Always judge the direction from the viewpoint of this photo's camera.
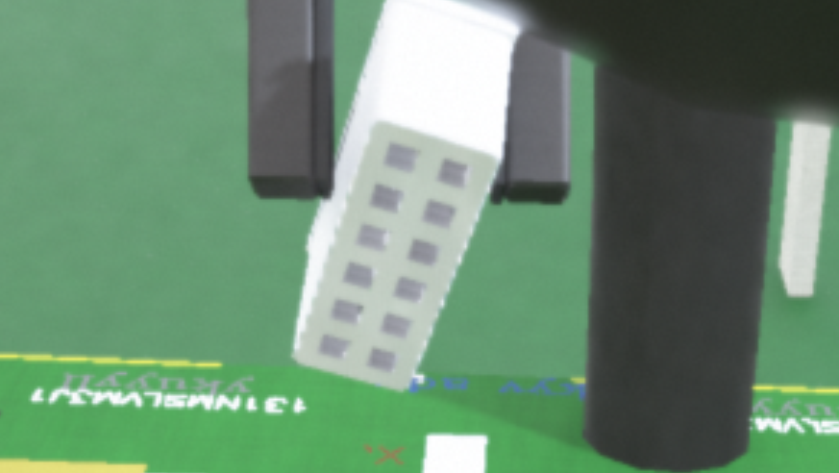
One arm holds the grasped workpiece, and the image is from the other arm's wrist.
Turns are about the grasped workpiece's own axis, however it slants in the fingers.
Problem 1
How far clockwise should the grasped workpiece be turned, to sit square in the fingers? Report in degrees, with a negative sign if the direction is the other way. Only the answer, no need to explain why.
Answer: -17.1
